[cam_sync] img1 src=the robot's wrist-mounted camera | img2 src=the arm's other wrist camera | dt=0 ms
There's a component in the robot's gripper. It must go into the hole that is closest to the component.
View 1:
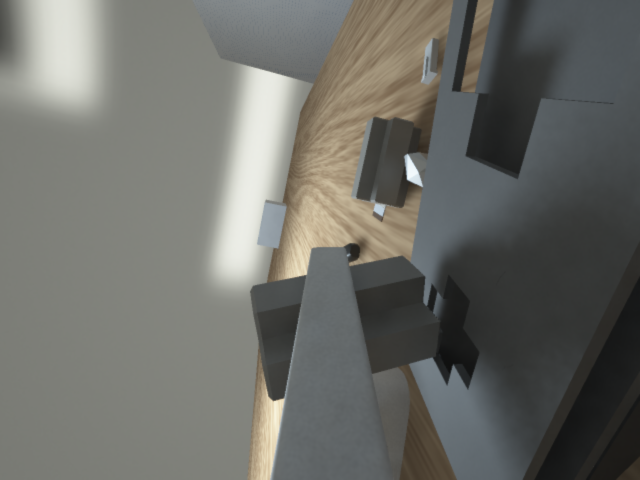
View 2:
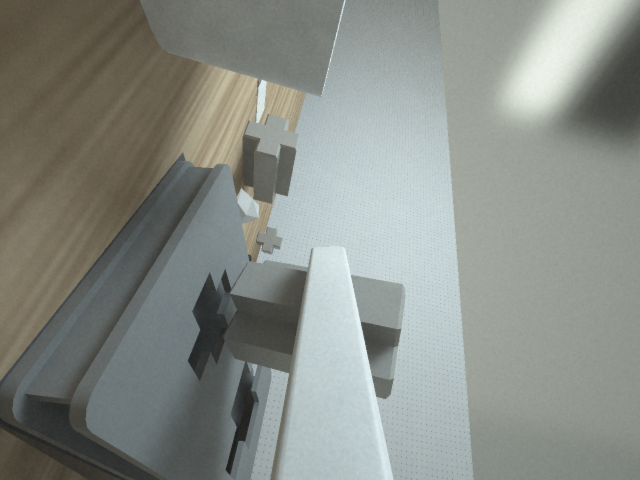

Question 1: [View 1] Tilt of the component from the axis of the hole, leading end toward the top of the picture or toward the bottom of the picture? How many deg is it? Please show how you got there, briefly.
Leading end at (413, 306)
50 mm back along its center line: (260, 342)
If it were straight, that would be at (258, 310)
The difference has a component of 31.7 px toward the bottom of the picture
At about 3.37 px/mm, that's 31.7 / 3.37 = 9.4 mm
Its rear end leans asin(9.4 / 50) = 11° that way, so its leading end points toward the top of the picture
So: up, 11 deg

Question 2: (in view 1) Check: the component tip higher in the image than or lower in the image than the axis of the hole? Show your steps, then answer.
Leading end at (413, 306), hole at (447, 330)
Gap along the axis ≈ 8.5 mm
Pushed straight in, it lands at (438, 305)
Its miss has a component of 25.7 px toward the top of the picture
Scale that way ≈ 3.23 px/mm
Offset = 25.7 / 3.23 = 8.0 mm
So: higher

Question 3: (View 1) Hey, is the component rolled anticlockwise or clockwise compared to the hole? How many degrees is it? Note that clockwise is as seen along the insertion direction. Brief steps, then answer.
Across its leading end, its midline runs from (410, 340) to (415, 267)
Matched to the hole, that would run from (410, 340) to (415, 267)
So it's rolled about 0°
So: 0 deg

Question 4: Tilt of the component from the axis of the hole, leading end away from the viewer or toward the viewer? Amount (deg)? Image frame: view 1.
away, 5 deg

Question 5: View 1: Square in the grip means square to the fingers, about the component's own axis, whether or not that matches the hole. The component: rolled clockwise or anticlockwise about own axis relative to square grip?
anticlockwise

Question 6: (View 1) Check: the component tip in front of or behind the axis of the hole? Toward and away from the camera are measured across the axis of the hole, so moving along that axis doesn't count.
behind
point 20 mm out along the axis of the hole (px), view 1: (384, 332)
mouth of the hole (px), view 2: (213, 321)
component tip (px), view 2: (248, 305)
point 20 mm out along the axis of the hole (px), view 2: (275, 327)
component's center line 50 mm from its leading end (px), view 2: (397, 338)
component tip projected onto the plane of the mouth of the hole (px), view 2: (224, 303)

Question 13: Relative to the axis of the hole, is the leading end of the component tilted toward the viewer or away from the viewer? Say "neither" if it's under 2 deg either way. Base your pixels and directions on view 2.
away

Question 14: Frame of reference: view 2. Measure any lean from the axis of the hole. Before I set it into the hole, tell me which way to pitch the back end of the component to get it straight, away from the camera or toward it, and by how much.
Away from the camera by 10°
